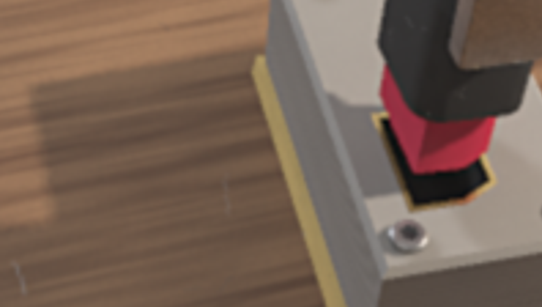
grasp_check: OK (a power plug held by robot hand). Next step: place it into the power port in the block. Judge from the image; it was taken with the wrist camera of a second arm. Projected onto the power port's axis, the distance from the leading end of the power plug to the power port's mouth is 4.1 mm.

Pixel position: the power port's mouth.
(436, 155)

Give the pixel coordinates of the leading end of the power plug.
(434, 129)

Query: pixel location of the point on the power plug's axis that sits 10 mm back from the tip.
(446, 81)

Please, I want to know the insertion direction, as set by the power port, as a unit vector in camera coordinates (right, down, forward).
[-0.15, 0.67, 0.73]

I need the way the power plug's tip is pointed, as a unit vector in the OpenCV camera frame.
[-0.17, 0.73, 0.66]

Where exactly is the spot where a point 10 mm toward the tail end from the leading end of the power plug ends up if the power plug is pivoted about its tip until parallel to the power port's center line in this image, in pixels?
(444, 85)

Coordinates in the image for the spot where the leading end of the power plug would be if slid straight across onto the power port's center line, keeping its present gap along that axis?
(440, 138)

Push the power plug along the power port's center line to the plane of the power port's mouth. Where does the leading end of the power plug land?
(431, 146)

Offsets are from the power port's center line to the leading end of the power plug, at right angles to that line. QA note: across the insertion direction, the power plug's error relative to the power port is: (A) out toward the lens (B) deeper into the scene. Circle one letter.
B

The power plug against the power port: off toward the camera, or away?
away

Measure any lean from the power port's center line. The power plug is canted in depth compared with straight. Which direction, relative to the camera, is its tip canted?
Toward the camera

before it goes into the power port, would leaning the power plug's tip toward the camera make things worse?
yes

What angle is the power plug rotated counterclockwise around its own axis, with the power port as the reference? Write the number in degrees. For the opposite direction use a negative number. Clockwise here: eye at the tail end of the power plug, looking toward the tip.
1
